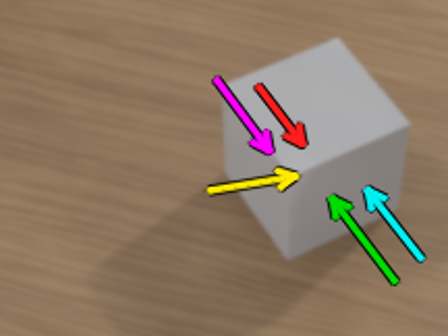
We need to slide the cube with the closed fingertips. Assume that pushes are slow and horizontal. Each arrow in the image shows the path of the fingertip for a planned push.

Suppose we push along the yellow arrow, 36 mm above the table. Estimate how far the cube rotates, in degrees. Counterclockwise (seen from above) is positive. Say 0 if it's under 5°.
20
